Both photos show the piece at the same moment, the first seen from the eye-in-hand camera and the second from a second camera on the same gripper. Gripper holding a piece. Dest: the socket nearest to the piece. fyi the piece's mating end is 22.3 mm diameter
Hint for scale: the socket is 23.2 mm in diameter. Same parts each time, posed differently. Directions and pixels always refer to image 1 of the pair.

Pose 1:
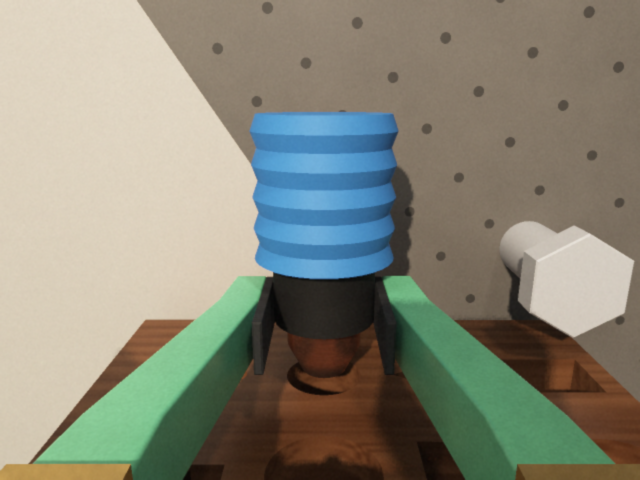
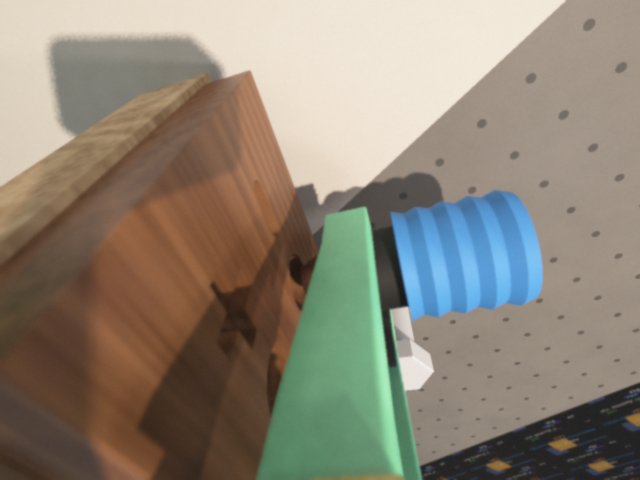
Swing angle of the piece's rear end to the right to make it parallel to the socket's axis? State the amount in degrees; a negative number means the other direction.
0
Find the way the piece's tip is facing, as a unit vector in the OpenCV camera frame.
[0.00, 0.96, 0.28]

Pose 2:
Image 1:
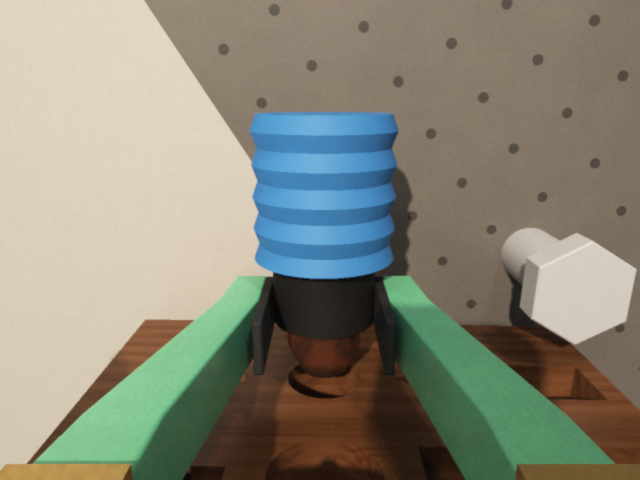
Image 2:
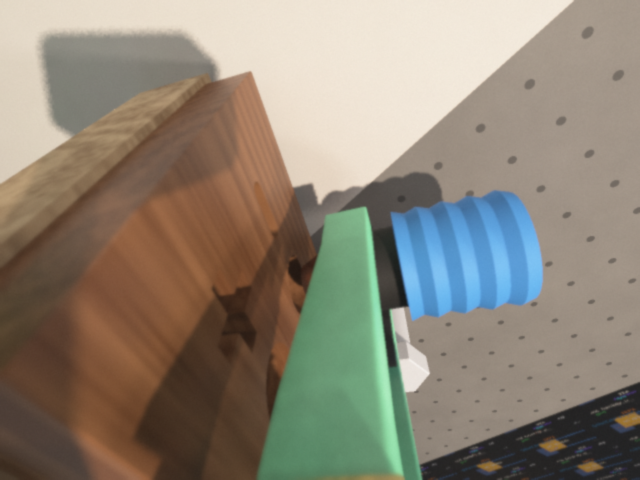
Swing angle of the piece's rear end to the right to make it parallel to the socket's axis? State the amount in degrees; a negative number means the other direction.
+1
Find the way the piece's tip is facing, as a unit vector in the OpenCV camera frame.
[0.00, 0.96, 0.28]

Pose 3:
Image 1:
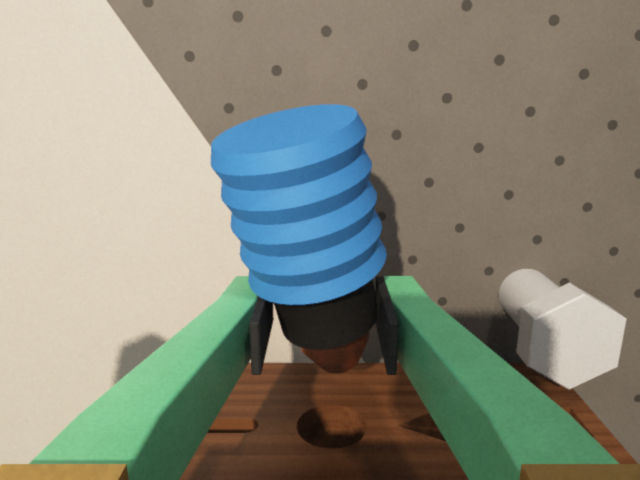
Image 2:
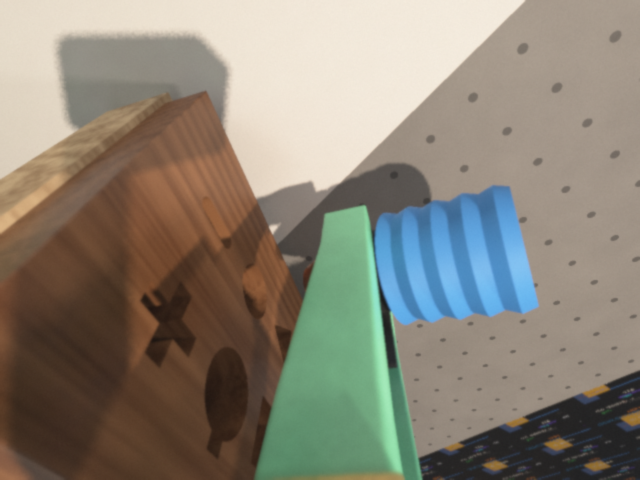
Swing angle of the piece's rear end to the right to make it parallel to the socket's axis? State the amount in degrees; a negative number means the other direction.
+11
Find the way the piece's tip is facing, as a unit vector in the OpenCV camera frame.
[0.20, 0.86, 0.47]

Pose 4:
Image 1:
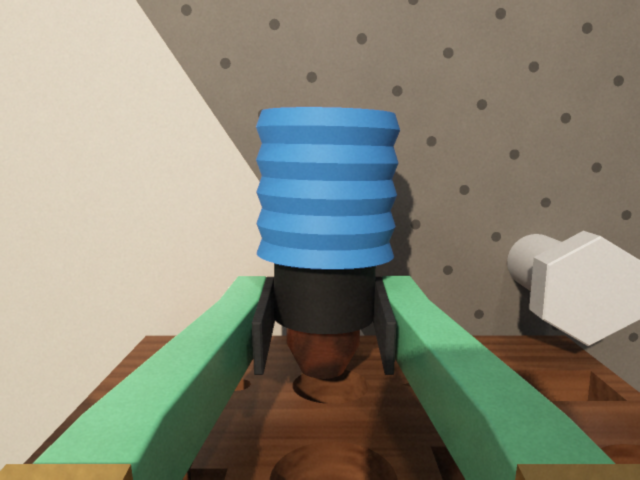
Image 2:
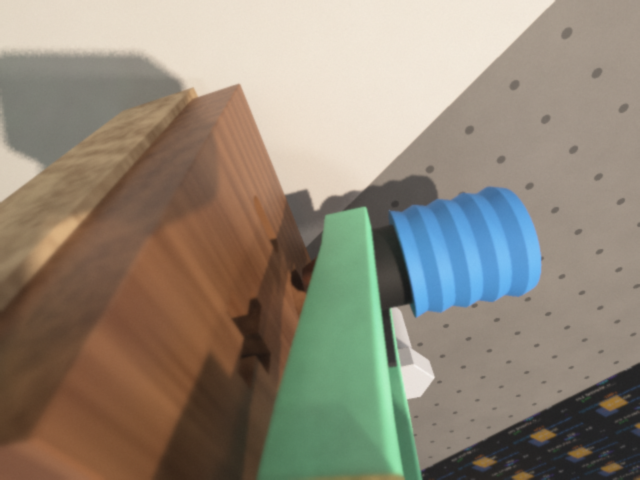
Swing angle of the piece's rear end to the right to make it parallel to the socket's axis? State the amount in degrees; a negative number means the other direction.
-1
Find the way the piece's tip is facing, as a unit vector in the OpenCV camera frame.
[-0.02, 0.98, 0.19]

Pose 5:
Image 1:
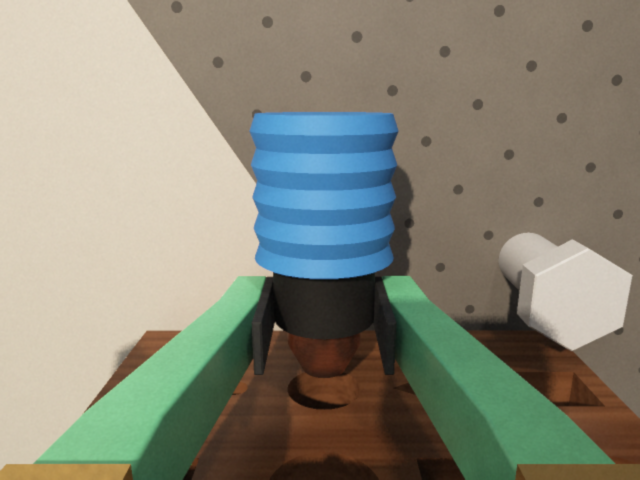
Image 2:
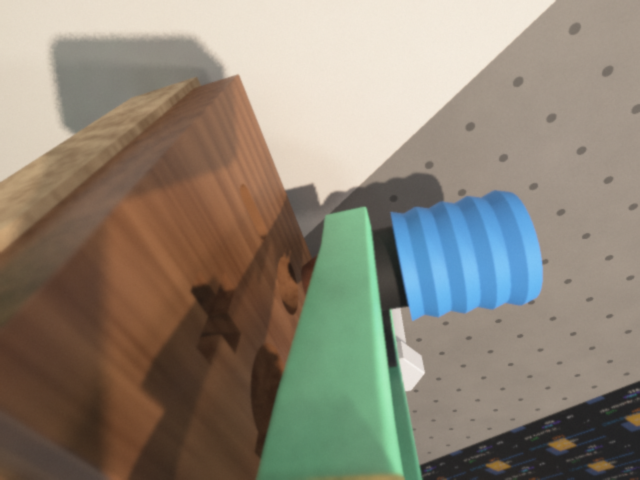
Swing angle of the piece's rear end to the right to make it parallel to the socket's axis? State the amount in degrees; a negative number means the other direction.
0
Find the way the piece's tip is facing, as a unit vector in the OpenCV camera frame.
[0.00, 0.96, 0.28]
